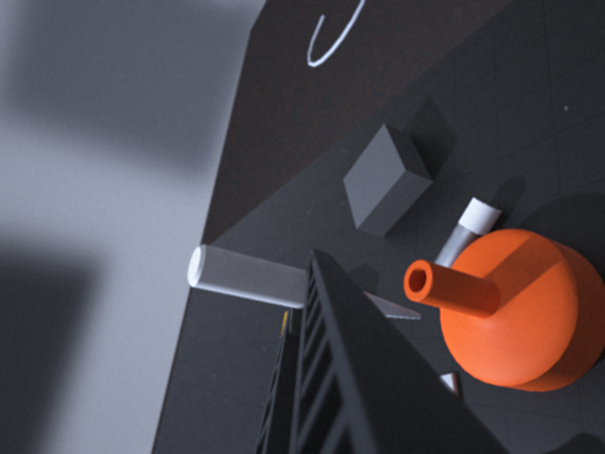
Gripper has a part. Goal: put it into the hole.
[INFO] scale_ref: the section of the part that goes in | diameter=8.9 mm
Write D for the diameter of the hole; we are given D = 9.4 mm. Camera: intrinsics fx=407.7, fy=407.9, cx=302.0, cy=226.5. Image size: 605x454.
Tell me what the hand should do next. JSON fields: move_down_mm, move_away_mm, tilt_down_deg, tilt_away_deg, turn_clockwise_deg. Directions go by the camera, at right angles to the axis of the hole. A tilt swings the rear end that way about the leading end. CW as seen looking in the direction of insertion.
{"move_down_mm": -12.1, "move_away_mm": 7.5, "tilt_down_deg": 0, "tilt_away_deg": 3, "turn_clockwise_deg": 0}
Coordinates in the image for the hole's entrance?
[417, 279]
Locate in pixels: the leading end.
[419, 316]
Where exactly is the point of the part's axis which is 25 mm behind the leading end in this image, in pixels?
[360, 302]
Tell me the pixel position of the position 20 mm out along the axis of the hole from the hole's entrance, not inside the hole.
[372, 266]
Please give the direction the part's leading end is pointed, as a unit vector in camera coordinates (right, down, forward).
[0.86, 0.27, 0.44]
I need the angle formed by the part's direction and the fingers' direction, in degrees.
69°
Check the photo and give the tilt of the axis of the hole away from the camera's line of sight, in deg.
50°
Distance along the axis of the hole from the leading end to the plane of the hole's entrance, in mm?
2.0 mm
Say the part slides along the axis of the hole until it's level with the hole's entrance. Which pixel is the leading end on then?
[423, 317]
